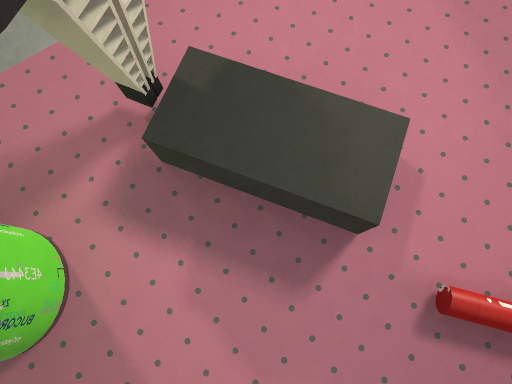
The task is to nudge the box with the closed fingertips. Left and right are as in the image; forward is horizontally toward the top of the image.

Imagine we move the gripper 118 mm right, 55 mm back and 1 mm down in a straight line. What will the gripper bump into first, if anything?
The box
